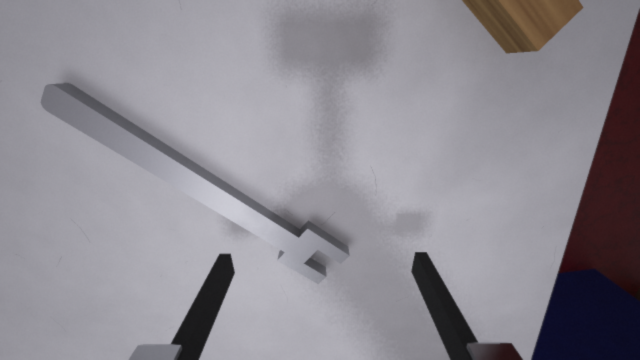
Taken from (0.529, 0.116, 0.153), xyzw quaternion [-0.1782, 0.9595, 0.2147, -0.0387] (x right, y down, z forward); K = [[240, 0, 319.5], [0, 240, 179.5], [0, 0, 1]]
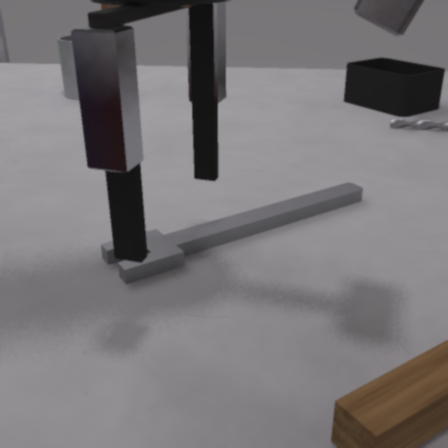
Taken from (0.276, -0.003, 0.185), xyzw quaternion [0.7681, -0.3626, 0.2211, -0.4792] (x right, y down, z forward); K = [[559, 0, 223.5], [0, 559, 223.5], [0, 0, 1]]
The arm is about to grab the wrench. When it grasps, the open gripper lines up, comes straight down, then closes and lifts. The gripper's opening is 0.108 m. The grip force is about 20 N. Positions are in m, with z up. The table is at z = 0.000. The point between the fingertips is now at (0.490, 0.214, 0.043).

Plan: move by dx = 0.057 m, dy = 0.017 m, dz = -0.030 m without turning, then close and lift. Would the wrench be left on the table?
Yes

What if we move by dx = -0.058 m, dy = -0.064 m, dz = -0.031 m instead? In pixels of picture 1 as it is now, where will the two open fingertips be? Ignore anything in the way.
(358, 182) and (526, 180)

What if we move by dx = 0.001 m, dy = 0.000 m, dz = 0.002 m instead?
(230, 264) and (412, 263)

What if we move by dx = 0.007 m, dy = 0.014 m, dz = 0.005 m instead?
(214, 281) and (394, 280)
